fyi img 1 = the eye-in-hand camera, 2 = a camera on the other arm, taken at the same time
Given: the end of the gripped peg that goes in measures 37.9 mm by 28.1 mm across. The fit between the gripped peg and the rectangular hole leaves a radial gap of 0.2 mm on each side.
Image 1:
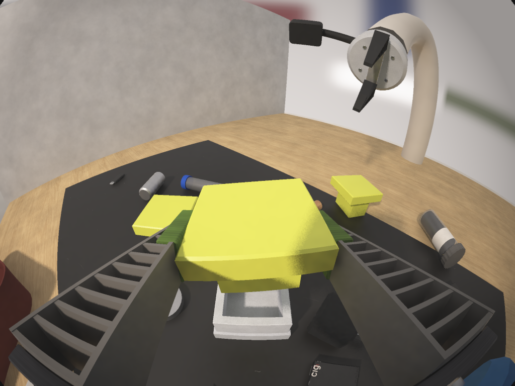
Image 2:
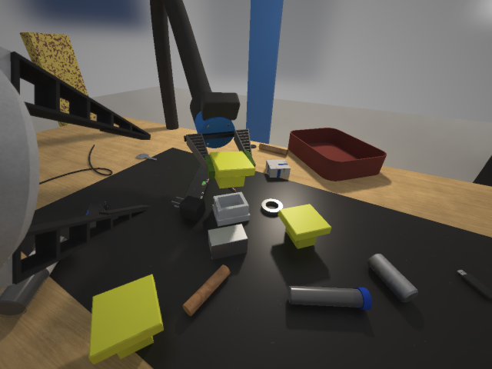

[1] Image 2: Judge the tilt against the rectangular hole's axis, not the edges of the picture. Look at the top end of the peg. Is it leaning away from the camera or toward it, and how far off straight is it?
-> Toward the camera, 2 degrees
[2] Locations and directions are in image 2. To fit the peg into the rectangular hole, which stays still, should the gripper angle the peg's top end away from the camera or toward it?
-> Angle the top end 2 degrees away from the camera.
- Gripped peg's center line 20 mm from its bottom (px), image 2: x=230, y=171
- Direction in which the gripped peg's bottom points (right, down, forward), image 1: [0.06, 0.88, 0.48]
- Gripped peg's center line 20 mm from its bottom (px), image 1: x=256, y=244
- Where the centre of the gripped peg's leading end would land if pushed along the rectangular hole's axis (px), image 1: x=256, y=299
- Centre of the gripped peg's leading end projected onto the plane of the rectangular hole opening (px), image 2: x=229, y=200
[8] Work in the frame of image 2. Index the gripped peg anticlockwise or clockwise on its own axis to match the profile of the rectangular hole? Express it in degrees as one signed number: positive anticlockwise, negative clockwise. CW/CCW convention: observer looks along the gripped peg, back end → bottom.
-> -2
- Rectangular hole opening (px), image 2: x=230, y=200
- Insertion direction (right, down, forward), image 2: [-0.02, 0.85, 0.53]
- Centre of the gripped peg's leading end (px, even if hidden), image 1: x=258, y=270
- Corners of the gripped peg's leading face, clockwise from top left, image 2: x=215, y=178, x=237, y=177, x=242, y=186, x=220, y=188
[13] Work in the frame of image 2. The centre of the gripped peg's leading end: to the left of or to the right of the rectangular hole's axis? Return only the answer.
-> Left
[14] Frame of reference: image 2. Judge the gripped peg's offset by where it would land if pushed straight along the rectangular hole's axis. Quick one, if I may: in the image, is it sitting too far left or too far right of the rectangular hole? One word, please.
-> left
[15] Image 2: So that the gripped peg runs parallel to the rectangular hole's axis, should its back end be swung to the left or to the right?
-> Left
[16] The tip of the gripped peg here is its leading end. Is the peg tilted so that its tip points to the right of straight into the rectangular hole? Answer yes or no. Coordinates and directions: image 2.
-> no
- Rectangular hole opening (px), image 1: x=252, y=298
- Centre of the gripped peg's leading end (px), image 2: x=229, y=182
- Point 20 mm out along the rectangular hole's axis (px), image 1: x=253, y=283
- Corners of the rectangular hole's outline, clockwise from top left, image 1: x=226, y=279, x=279, y=280, x=283, y=316, x=222, y=315
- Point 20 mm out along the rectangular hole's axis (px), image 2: x=230, y=190
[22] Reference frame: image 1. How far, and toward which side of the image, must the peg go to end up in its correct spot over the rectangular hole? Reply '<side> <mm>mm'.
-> left 2.5mm
